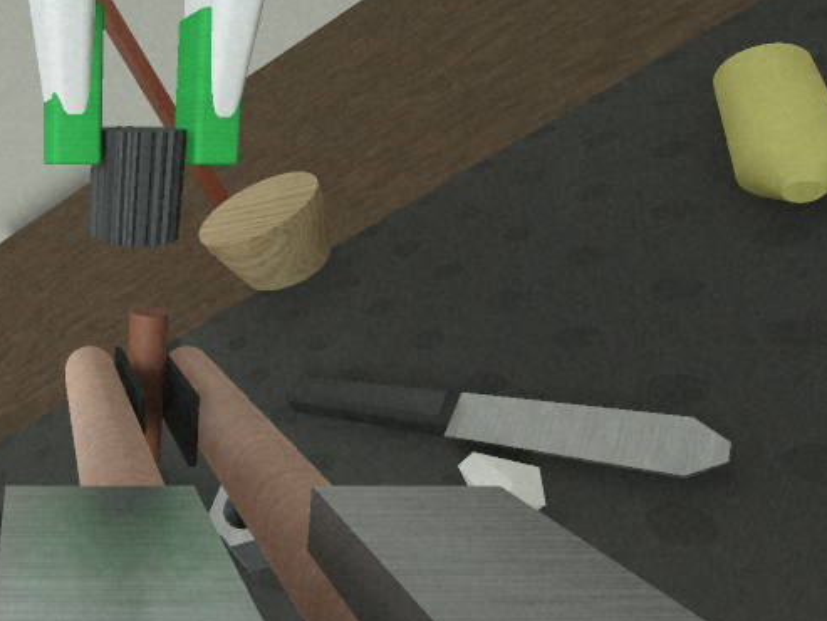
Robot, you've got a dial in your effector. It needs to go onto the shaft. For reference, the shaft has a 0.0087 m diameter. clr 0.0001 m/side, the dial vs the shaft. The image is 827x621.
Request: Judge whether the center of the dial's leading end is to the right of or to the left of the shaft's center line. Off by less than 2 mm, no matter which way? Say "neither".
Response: Left
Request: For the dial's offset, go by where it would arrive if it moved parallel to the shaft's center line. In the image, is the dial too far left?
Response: Yes
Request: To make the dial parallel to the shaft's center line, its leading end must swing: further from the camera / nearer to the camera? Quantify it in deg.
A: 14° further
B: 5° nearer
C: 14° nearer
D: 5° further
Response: B
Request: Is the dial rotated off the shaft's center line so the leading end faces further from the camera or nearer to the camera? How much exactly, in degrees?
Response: 5° further
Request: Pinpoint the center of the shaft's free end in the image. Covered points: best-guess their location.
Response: (149, 311)
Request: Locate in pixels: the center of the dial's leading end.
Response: (133, 235)
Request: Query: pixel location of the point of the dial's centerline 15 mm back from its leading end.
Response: (137, 168)
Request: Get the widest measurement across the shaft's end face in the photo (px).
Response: 38
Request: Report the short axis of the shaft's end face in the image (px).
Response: 11
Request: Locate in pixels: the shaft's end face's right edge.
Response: (168, 312)
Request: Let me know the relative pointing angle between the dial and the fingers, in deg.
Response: 7
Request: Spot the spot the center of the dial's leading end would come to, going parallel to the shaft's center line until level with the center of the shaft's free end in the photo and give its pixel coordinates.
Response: (130, 311)
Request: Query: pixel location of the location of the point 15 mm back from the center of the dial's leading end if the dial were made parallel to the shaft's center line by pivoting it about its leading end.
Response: (135, 167)
